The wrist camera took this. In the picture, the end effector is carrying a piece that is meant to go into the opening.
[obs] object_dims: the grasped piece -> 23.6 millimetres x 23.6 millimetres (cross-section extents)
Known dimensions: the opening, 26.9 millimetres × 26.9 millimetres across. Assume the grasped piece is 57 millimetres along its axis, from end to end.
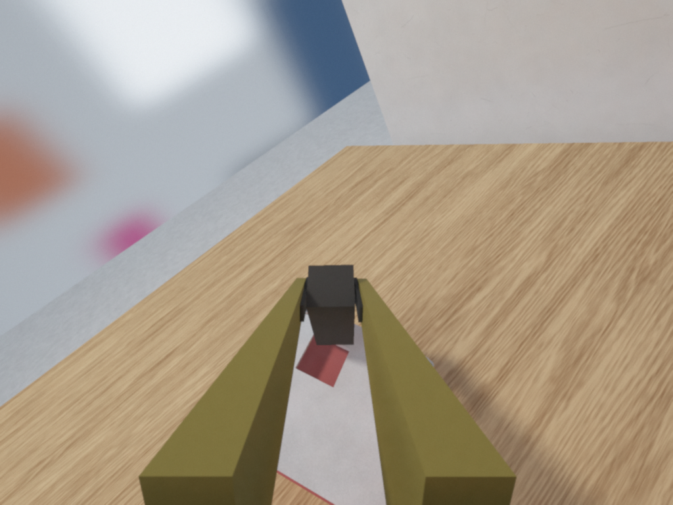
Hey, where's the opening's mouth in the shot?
[323, 358]
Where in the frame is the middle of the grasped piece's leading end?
[335, 327]
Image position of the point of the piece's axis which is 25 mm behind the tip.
[333, 311]
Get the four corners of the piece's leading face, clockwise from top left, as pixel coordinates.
[317, 310], [352, 310], [353, 344], [316, 345]
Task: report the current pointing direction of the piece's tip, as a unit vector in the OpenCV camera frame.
[0.04, 0.57, 0.82]
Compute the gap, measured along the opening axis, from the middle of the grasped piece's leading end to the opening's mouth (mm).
12 mm
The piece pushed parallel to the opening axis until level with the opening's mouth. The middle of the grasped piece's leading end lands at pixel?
[334, 334]
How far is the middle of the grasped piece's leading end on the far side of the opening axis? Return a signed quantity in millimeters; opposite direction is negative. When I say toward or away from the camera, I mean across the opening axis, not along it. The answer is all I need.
17
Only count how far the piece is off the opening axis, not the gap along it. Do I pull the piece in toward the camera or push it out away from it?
Pull it in toward the camera, 17 mm.
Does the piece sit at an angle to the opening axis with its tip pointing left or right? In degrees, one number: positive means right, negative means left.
6
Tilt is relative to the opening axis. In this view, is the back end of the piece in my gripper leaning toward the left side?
Yes
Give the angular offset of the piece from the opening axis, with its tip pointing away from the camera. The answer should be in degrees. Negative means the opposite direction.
4
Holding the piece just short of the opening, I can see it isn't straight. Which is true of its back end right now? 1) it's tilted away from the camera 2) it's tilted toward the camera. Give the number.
2
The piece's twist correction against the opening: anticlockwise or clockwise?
The twist correction is clockwise.
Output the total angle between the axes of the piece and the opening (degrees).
7 degrees
